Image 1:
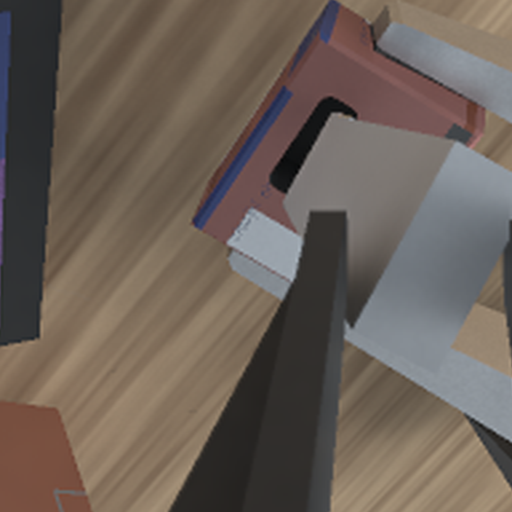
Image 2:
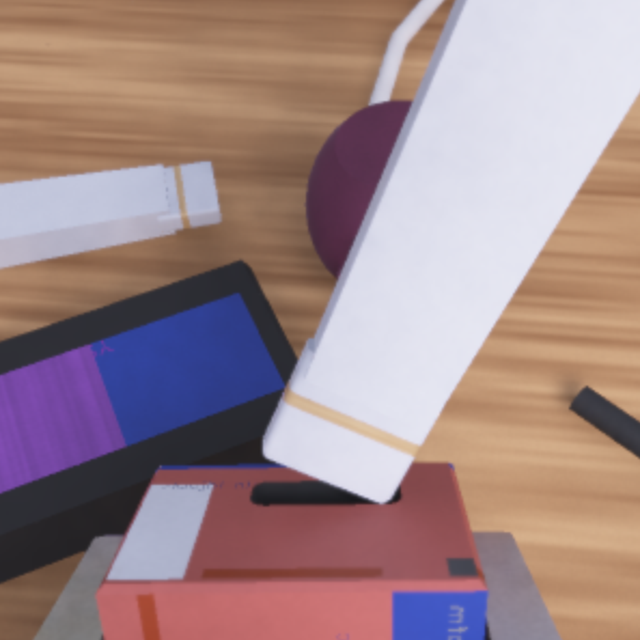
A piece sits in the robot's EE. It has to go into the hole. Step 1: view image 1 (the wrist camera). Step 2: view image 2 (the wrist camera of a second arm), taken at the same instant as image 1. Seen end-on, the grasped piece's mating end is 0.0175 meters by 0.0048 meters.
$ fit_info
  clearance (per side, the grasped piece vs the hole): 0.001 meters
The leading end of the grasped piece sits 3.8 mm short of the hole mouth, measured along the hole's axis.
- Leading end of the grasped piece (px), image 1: [319, 164]
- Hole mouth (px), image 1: [312, 148]
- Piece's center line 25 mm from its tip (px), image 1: [344, 183]
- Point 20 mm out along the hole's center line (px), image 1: [295, 209]
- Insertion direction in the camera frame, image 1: [0.06, -0.41, 0.91]
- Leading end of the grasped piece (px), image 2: [325, 472]
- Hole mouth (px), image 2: [325, 492]
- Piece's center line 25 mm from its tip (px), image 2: [417, 292]
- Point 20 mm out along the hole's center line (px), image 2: [321, 342]
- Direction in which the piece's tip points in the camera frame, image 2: [-0.42, 0.78, 0.46]
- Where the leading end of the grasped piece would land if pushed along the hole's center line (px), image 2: [326, 498]
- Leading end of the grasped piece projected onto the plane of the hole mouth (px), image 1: [322, 154]
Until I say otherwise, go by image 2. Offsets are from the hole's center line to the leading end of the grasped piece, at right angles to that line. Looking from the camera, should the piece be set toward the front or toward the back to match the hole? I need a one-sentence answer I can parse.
It should be set toward the back.
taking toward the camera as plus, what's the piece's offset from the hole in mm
+2 mm
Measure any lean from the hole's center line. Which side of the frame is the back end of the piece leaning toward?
Right
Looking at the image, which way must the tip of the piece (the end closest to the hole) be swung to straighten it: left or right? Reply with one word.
right
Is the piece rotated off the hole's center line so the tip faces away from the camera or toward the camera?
Away
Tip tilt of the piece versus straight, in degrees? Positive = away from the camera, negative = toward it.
+2.9°
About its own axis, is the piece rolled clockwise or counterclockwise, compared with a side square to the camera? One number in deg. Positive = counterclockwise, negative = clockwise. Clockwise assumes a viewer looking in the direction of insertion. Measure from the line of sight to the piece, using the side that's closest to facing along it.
12.4
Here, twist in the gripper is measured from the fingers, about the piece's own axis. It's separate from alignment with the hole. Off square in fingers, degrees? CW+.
+29.7°
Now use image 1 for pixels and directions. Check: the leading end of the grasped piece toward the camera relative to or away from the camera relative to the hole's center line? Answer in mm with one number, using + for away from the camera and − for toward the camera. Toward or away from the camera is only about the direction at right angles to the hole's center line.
0
